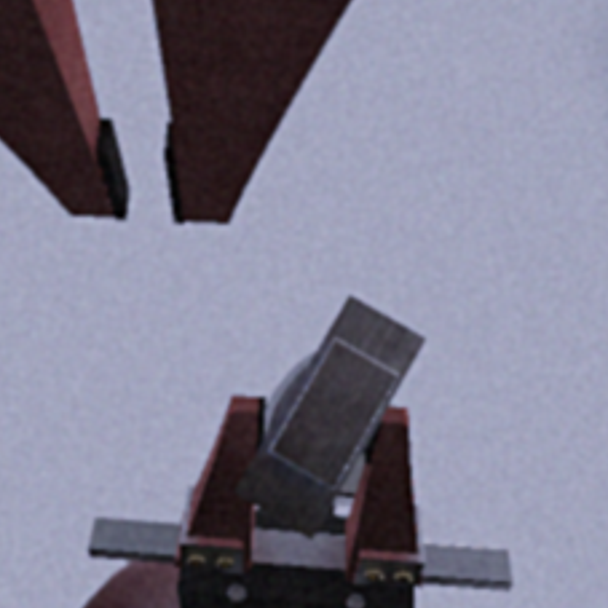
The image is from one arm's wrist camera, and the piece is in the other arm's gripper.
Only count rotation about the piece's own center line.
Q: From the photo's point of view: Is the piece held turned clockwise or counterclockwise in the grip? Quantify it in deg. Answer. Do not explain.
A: Clockwise, 27°
